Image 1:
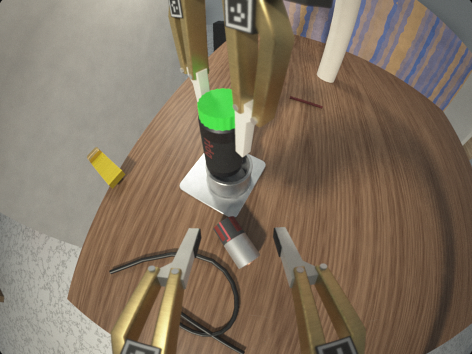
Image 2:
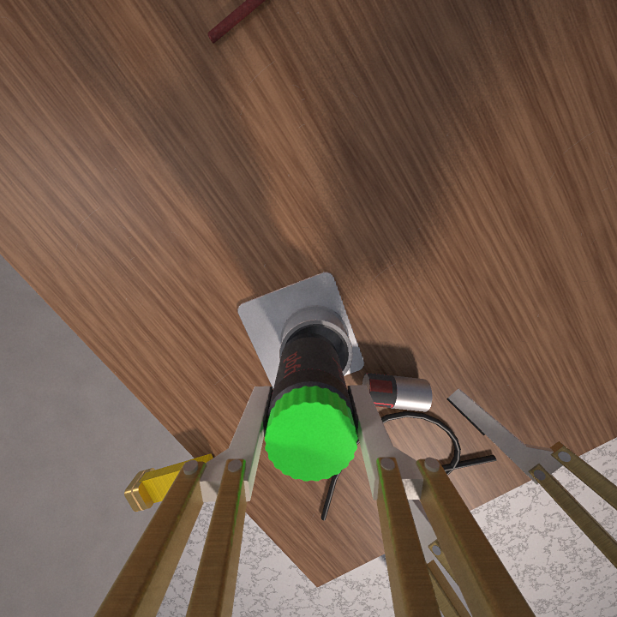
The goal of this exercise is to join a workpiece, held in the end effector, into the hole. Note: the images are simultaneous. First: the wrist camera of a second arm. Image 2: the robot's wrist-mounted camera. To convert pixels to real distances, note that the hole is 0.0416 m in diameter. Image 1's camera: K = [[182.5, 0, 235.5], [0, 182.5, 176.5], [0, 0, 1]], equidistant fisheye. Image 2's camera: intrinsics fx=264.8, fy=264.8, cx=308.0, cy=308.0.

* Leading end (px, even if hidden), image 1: (224, 162)
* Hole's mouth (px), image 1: (228, 163)
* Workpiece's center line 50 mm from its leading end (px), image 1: (223, 130)
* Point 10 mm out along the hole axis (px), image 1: (228, 158)
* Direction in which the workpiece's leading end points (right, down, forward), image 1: [-0.03, 0.49, 0.87]
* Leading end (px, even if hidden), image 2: (309, 358)
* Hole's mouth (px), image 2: (316, 355)
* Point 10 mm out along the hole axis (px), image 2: (316, 361)
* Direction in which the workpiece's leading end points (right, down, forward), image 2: [0.00, -0.24, 0.97]
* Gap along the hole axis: 0 mm
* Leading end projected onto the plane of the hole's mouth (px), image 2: (309, 358)
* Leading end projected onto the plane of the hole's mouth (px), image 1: (224, 162)

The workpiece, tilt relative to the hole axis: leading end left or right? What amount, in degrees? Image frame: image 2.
0 degrees

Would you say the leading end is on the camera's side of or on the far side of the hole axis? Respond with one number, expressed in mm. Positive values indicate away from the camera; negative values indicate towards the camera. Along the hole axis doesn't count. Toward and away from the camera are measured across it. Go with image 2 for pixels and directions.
3

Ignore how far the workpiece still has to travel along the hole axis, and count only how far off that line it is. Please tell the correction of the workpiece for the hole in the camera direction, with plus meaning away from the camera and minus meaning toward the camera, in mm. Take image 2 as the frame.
-3 mm

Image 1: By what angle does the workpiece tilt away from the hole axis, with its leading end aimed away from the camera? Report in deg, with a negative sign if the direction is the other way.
0
